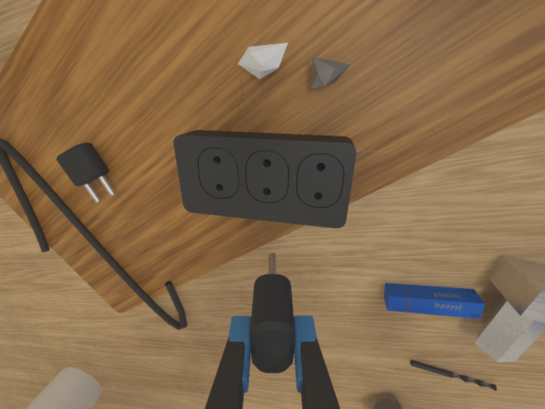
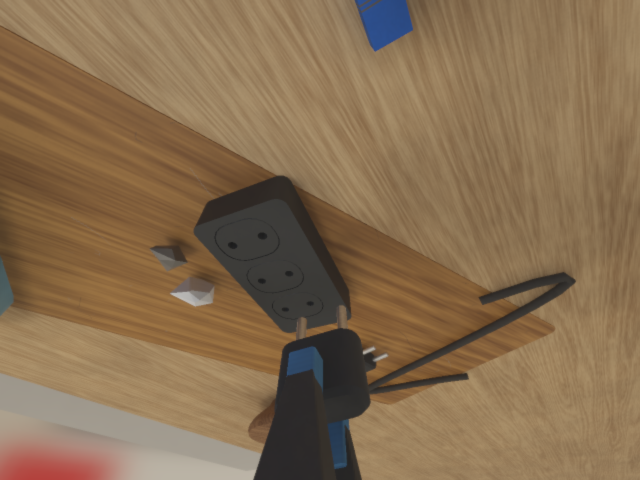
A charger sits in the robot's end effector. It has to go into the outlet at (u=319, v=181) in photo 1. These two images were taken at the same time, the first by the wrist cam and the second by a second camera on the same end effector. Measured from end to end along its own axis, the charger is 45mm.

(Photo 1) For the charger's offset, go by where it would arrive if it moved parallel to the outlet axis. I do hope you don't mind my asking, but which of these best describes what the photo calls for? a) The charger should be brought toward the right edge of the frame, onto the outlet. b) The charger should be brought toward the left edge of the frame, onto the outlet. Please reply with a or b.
a
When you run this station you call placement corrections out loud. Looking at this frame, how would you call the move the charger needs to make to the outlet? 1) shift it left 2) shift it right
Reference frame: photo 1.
2
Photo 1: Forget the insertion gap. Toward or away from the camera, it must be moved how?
Toward the camera
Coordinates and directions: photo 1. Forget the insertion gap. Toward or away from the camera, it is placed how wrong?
Too far away from the camera
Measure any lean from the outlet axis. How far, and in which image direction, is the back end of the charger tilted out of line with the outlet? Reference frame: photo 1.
13° to the right
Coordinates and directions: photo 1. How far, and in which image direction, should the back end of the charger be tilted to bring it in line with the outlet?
13° to the left
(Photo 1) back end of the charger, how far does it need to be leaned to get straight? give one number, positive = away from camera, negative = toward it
-3°
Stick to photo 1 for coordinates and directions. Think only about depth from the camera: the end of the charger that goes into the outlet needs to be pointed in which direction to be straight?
Away from the camera
